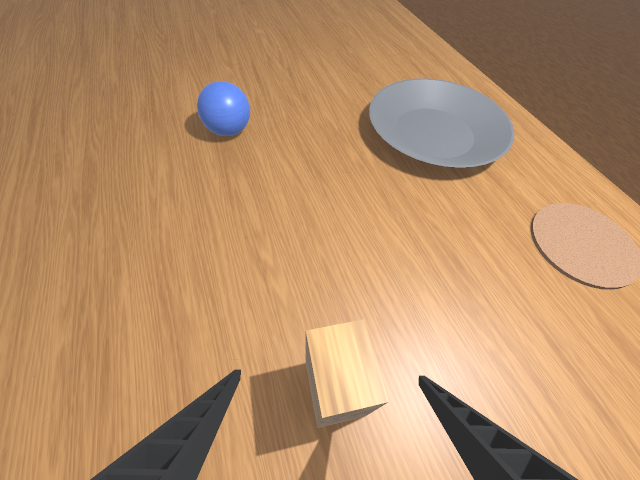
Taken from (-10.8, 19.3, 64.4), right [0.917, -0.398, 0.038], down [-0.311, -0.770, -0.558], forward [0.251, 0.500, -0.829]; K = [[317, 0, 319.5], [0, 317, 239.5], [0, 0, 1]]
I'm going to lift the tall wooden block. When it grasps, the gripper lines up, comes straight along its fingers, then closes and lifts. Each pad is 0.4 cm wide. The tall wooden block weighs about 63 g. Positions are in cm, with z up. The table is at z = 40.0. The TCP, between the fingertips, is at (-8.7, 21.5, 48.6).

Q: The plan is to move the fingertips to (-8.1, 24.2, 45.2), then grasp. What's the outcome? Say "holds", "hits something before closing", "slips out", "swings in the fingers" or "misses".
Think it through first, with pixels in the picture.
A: Open fingertips: (247, 339) and (384, 343)
Their height above the table: 5.2 cm
Way in: clear.
The fingers overlap it by 2.9 cm from their tips.
Width at the pads: 3.6 cm
Once gripped, the pads press on it about 15° from head-on.
Weight: about 63 g
Center of mass: (338, 378)
The pads can hold that.
Answer: holds
